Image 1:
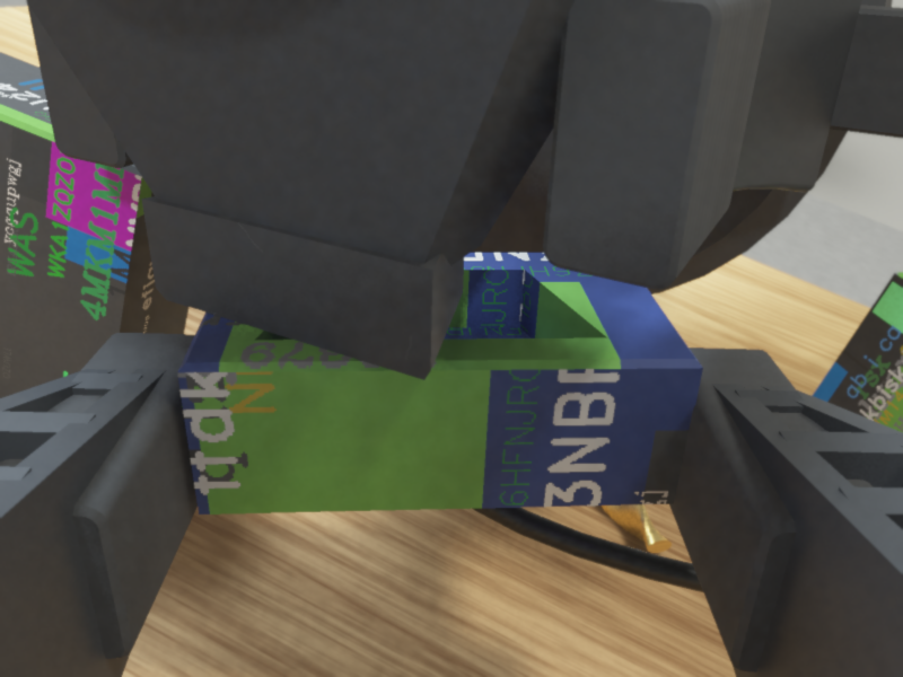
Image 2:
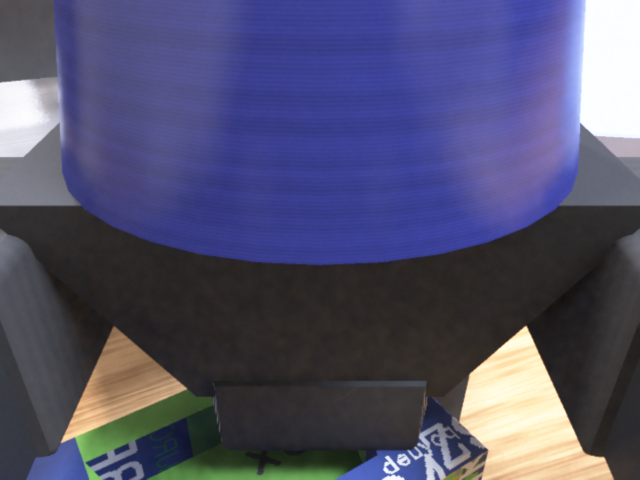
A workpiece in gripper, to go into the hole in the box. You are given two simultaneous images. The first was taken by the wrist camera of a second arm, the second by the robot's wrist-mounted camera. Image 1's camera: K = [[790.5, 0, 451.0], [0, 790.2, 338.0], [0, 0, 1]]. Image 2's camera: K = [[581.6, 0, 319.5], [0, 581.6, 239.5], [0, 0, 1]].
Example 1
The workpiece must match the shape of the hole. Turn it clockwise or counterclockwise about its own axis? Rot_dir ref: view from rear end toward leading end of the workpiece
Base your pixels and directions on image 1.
Counterclockwise
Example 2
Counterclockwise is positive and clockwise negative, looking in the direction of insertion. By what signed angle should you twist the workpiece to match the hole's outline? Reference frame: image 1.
+33°
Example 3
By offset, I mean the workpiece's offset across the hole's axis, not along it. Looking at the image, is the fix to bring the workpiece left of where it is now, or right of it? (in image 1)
The fix is to bring it right.
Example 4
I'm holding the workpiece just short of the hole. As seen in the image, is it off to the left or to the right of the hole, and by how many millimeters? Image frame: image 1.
To the left, 9.7 mm
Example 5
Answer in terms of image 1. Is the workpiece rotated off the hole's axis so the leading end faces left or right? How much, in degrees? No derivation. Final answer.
0°
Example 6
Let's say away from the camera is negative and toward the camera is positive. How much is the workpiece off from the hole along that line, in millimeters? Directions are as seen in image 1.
+1.6 mm
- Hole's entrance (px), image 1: (430, 301)
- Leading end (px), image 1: (331, 307)
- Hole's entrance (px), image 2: (254, 447)
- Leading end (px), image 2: (319, 400)
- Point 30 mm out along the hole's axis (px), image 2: (232, 208)
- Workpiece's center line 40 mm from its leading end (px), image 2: (319, 61)
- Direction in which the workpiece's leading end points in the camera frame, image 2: [0.00, 0.85, 0.53]
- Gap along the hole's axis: 0.1 mm
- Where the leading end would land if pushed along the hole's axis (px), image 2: (319, 401)
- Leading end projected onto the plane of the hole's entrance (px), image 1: (331, 309)
